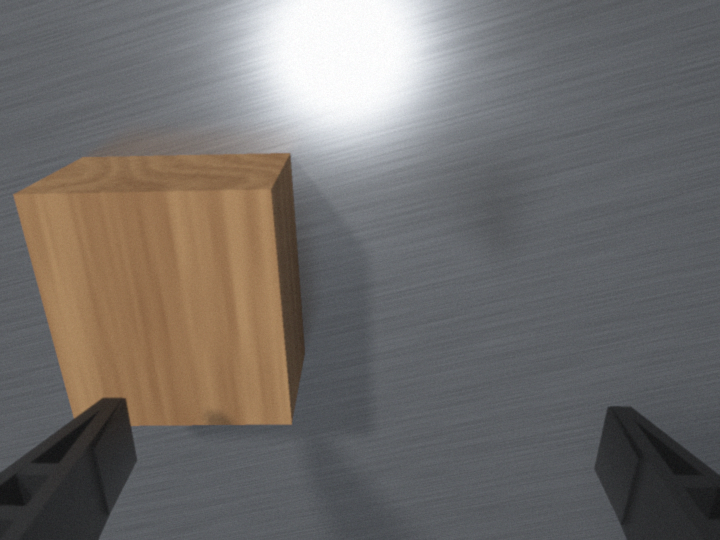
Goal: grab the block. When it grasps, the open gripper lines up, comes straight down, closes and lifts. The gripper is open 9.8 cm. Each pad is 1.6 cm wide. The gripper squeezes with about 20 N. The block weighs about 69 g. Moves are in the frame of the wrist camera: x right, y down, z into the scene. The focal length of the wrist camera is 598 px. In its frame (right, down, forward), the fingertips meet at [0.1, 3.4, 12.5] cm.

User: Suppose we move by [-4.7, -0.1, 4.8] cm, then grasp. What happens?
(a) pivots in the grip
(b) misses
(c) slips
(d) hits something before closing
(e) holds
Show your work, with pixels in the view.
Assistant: Open fingertips: [35, 381] and [371, 386]
Their height above the table: 1.2 cm
Way in: clear.
The fingers overlap it by 2.2 cm from their tips.
Width at the pads: 5.5 cm
Once gripped, the pads press on it head-on.
Weight: about 69 g
Center of mass: [184, 287], 3.0 cm horizontally from the middle of where it's gripped
The pads can hold that.
Answer: e
